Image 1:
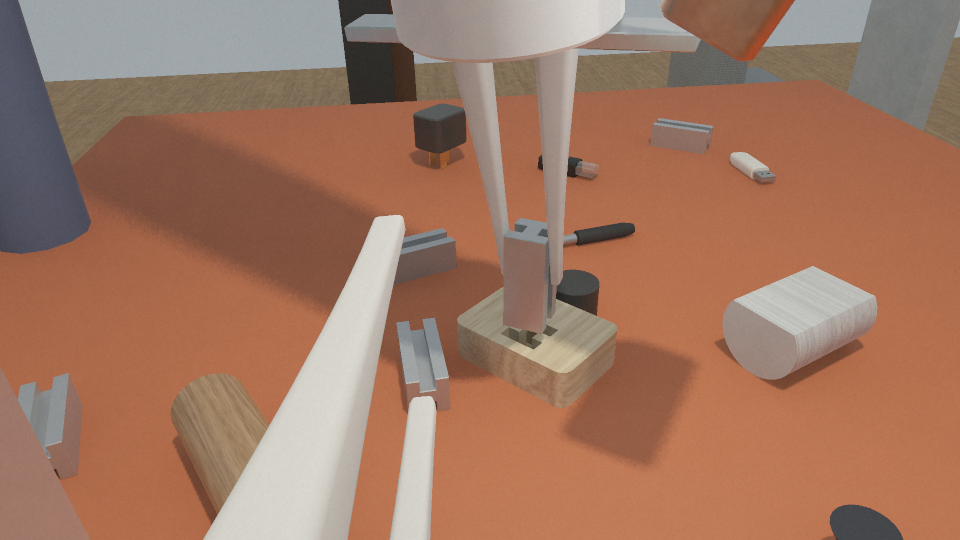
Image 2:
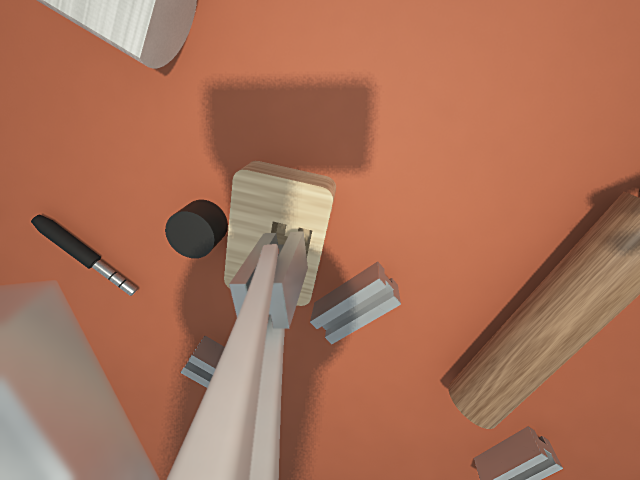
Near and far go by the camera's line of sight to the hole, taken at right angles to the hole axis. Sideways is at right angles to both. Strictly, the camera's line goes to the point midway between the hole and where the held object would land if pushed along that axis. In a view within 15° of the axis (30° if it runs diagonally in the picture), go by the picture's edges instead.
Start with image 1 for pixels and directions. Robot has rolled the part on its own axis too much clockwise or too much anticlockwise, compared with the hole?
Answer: anticlockwise

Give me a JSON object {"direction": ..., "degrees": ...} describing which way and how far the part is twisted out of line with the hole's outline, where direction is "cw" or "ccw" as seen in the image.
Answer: {"direction": "ccw", "degrees": 17}
